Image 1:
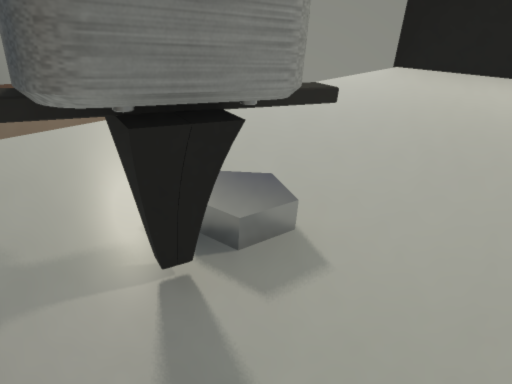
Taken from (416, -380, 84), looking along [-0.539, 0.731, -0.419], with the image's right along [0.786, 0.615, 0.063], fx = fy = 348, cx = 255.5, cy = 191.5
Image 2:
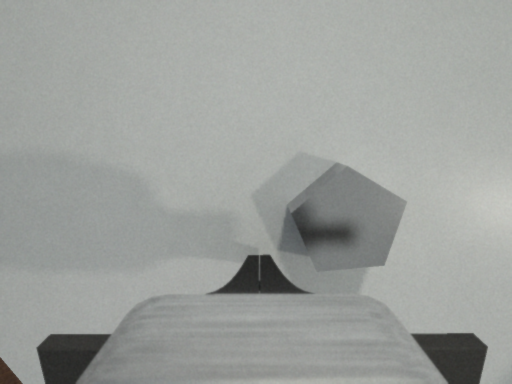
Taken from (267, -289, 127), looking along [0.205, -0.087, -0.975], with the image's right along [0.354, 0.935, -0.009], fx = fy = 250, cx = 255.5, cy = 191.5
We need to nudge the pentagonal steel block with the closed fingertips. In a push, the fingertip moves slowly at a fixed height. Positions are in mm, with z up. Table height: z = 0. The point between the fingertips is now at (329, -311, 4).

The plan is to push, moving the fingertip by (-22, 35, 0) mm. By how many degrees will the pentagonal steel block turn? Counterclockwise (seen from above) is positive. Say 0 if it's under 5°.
-32
